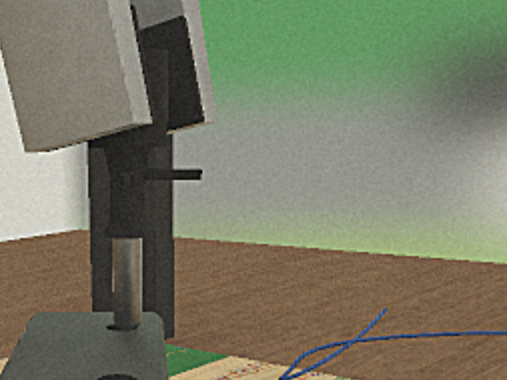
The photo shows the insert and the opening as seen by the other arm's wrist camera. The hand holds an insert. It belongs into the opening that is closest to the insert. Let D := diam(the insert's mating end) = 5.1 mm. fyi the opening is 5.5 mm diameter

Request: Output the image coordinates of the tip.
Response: x=127, y=327
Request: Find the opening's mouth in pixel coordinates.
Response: x=121, y=327
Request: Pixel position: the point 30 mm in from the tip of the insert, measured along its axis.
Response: x=127, y=150
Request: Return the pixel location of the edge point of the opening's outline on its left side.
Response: x=105, y=327
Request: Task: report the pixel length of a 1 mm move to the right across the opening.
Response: 5.8
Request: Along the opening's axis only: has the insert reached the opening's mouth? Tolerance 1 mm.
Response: Yes
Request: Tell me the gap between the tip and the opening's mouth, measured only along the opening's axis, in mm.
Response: 0.1 mm
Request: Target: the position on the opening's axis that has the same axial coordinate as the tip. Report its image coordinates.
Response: x=121, y=326
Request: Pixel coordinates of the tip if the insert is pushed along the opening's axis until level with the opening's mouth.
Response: x=127, y=328
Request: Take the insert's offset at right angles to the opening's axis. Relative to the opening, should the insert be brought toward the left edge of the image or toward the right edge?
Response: It should be brought toward the left edge.
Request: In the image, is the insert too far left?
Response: No
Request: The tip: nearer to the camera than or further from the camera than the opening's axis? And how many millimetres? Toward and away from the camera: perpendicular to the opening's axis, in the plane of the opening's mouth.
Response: Nearer, 0.9 mm
